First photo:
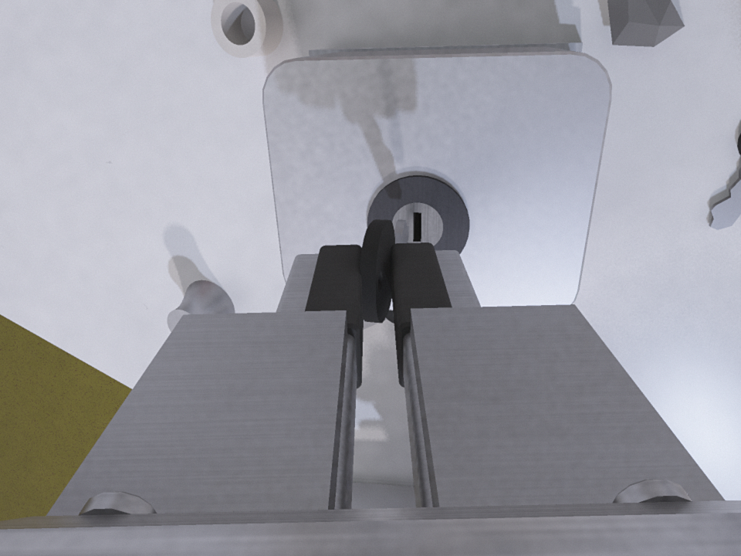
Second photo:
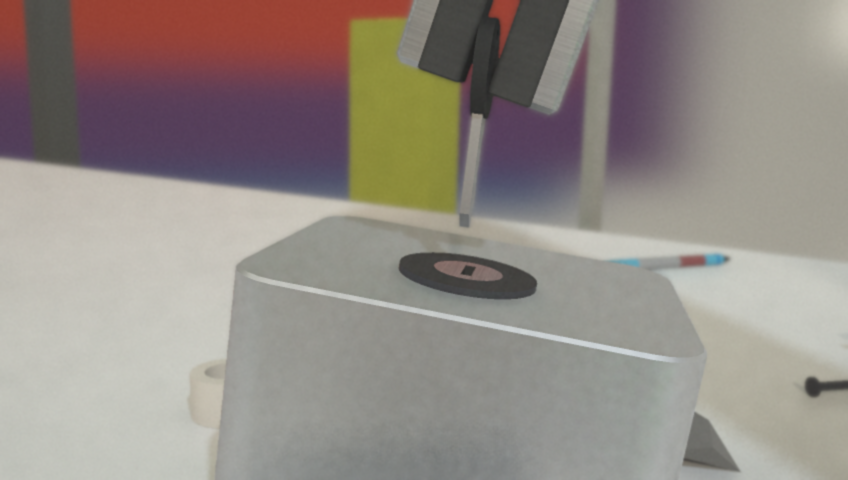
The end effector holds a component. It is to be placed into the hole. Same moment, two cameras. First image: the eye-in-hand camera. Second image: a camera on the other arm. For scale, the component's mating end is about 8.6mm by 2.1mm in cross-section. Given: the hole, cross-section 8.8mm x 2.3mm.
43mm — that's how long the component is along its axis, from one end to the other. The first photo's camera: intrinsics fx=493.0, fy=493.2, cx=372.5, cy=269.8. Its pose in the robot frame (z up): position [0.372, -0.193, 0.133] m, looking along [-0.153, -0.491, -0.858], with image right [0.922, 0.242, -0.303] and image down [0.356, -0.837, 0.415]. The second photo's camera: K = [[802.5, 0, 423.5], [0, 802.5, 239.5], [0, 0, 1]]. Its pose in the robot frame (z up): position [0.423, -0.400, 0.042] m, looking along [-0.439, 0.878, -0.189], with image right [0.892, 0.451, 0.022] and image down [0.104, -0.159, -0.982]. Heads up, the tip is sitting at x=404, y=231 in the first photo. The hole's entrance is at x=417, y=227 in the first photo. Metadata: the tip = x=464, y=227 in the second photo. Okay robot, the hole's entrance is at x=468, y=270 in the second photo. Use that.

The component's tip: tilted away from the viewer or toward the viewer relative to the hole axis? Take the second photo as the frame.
Toward
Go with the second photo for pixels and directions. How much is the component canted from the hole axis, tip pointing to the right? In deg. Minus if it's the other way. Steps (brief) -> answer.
Tip at x=464, y=227
30 mm back along its center line: x=483, y=83
If it were straight, that would be at x=487, y=83
The difference has a component of 4.1 px to the left
At about 4.88 px/mm, that's 4.1 / 4.88 = 0.8 mm
Its rear end leans asin(0.8 / 30) = 2° that way, so its tip points to the right
=> 2
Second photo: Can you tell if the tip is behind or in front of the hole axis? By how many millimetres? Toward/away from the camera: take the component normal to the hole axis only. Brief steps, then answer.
The second photo: tip at x=464, y=227, hole at x=468, y=270
The first photo: tip at x=404, y=231, hole at x=417, y=227
Let g be the gap along the axis, d the offset away from the second photo's camera, and s the offset to the right in the second photo
s ≈ -2.3 mm
In the second photo it looks 9.0 mm out along the axis: 0.97 g + 0.24 d = 9.0
In the first photo it looks 1.9 mm out along the axis: 0.36 g - 0.88 d - 0.32 s = 1.9
Solving: g = 8.7 mm, d = 2.2 mm
=> 2.2 mm behind
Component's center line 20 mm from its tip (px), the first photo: x=390, y=252
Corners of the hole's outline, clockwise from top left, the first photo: x=413, y=212, x=421, y=212, x=421, y=241, x=413, y=241
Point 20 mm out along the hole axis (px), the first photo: x=409, y=255
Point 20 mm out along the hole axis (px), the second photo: x=483, y=177
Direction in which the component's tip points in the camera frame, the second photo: [-0.13, 0.99, 0.09]
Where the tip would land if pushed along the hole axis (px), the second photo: x=458, y=266
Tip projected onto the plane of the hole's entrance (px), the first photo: x=408, y=220
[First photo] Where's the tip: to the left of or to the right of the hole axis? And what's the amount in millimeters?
2.9 mm left
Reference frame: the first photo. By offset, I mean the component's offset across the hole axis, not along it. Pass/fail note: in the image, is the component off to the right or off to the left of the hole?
Off to the left
